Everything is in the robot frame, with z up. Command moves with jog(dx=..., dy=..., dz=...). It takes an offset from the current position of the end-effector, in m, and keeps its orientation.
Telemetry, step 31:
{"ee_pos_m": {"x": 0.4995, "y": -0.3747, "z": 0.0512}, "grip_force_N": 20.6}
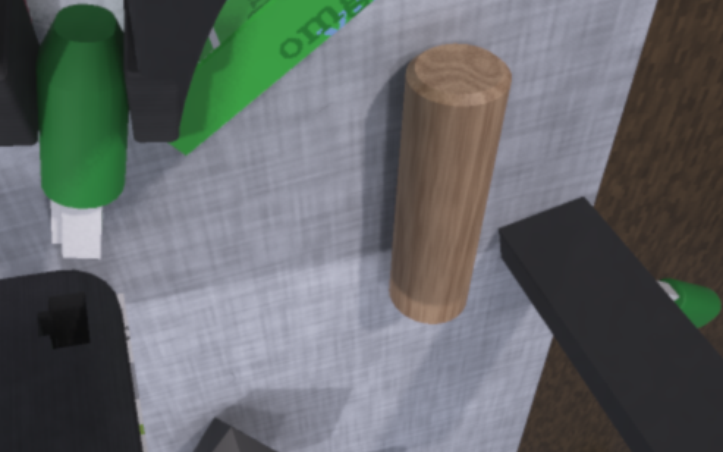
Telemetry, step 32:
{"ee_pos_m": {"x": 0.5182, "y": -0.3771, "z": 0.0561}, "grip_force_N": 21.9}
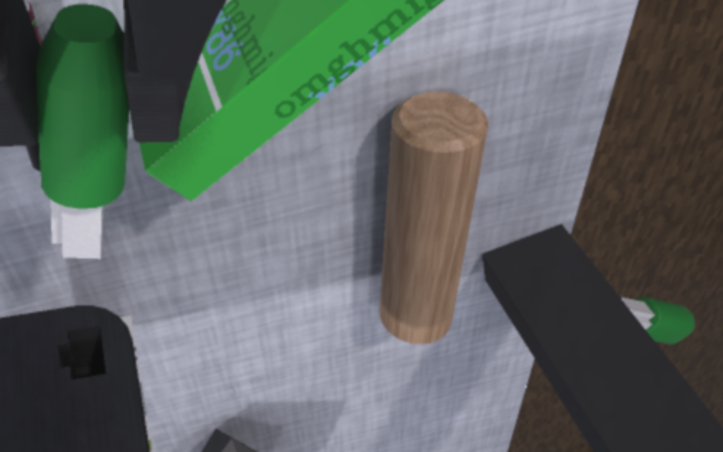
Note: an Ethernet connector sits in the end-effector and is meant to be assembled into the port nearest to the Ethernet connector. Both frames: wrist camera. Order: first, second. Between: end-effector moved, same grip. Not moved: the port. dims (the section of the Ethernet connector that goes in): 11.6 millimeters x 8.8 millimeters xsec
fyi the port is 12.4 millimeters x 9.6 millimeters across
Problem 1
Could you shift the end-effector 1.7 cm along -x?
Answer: jog(dx=-0.0170, dy=0.0000, dz=0.0000)
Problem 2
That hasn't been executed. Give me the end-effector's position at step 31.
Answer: {"x": 0.4995, "y": -0.3747, "z": 0.0512}
